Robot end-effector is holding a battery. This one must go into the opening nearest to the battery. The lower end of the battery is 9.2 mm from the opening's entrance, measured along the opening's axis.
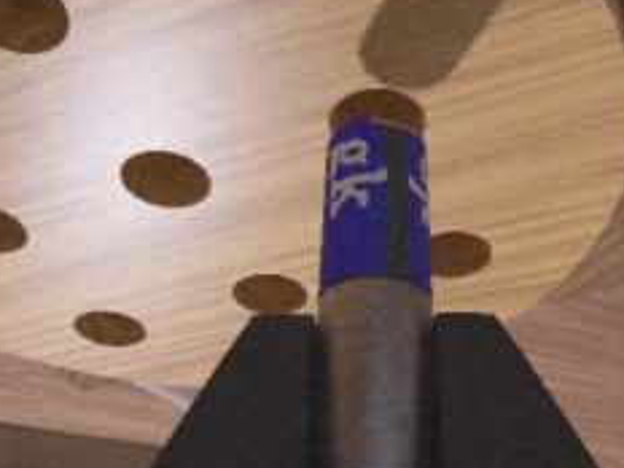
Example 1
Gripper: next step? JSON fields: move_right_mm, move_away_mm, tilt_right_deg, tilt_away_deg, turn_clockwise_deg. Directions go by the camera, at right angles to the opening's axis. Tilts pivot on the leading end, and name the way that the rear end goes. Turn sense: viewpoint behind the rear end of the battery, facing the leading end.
{"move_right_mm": 0.1, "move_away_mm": 4.2, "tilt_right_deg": 0, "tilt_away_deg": 0, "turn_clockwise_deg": 0}
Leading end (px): [376, 149]
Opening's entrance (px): [377, 123]
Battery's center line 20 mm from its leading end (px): [375, 265]
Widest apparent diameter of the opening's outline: 98 px
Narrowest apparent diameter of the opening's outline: 68 px
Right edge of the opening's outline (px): [426, 124]
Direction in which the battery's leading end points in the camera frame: [0.00, -0.77, 0.64]
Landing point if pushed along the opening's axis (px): [376, 104]
